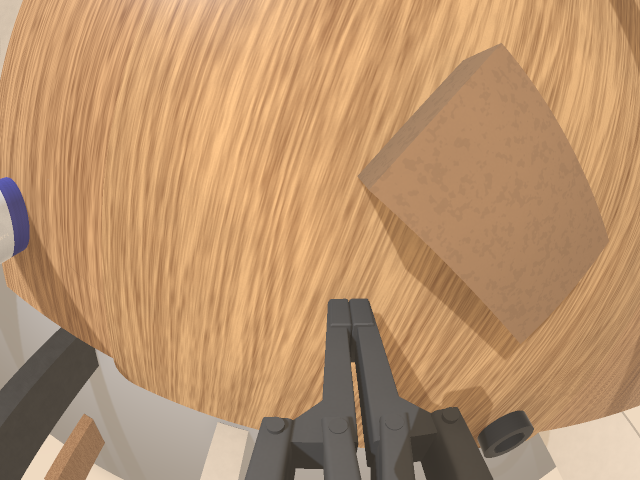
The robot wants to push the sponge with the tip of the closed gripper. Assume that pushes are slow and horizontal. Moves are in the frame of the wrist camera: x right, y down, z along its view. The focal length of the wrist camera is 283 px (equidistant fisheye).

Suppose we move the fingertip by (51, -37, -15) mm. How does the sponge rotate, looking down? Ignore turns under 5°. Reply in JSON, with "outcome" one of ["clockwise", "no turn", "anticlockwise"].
{"outcome": "no turn"}
